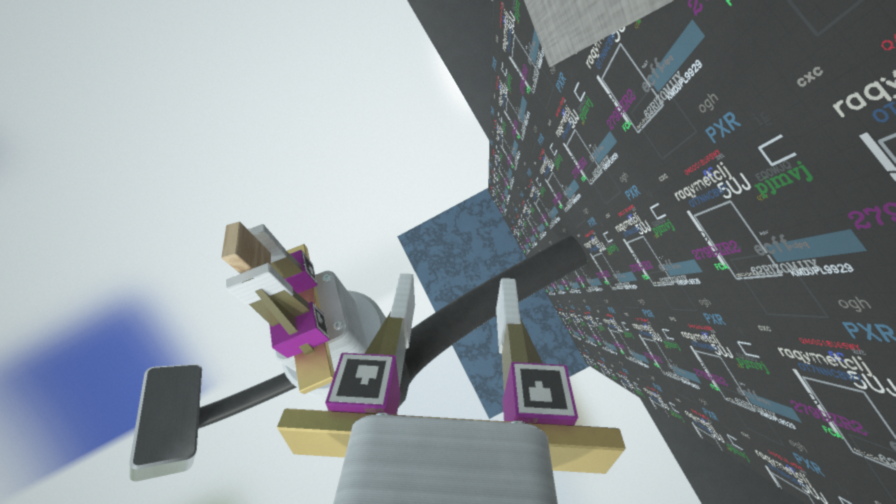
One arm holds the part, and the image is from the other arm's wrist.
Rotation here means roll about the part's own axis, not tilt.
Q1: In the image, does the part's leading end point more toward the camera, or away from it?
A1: toward
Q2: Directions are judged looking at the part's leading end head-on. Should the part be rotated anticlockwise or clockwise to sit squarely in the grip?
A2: anticlockwise
